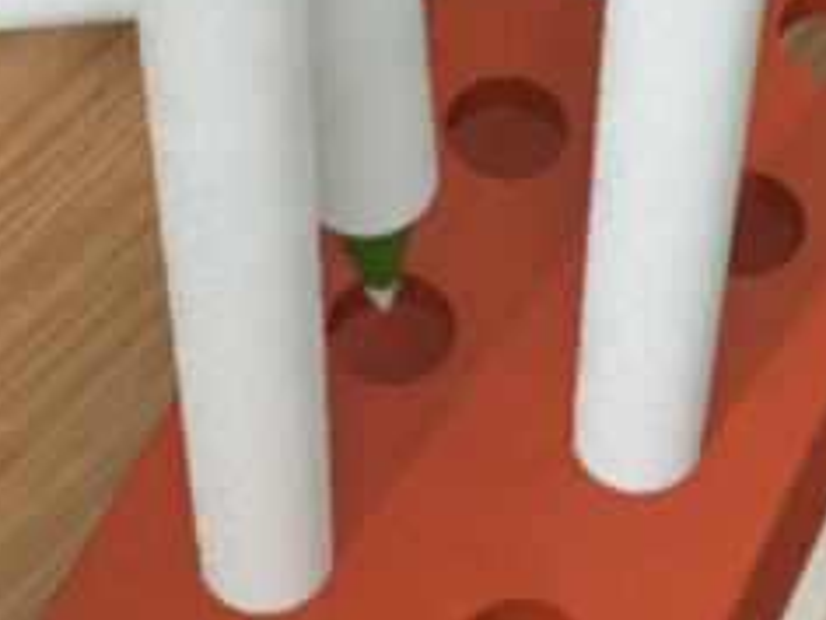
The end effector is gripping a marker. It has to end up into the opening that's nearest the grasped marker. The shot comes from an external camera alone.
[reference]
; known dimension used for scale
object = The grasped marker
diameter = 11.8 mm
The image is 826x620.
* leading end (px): [384, 304]
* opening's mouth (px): [392, 328]
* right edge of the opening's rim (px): [457, 326]
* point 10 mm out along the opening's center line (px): [391, 272]
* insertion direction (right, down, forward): [-0.04, 0.62, 0.78]
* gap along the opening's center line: 9.9 mm
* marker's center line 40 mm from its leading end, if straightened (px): [379, 47]
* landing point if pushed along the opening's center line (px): [384, 359]
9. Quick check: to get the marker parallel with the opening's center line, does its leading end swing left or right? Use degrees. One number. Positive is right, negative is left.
-3
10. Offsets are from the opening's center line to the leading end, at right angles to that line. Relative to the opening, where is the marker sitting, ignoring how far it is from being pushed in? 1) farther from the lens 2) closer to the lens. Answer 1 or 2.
2
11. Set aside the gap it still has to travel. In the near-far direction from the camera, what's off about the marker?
It's too near the camera.
